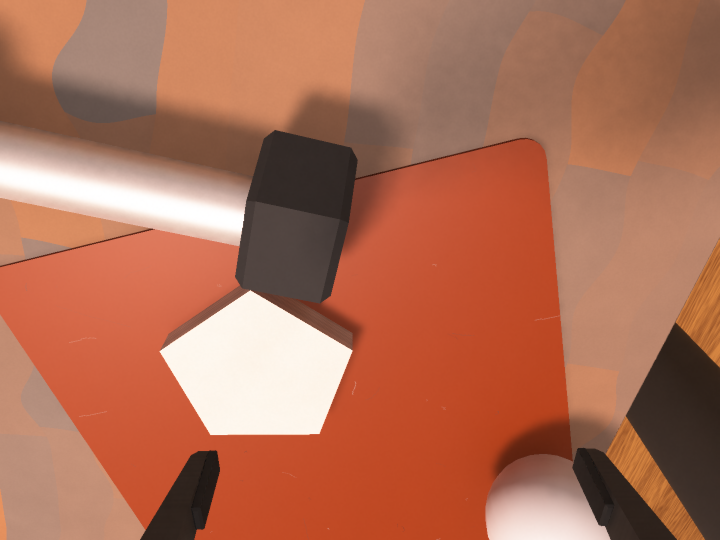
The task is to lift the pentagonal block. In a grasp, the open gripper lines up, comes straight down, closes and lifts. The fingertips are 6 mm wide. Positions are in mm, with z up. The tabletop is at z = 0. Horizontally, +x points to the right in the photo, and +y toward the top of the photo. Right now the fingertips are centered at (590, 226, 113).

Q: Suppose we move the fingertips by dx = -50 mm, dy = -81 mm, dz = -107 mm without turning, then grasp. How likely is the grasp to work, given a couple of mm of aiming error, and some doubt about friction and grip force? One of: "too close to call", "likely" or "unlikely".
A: likely
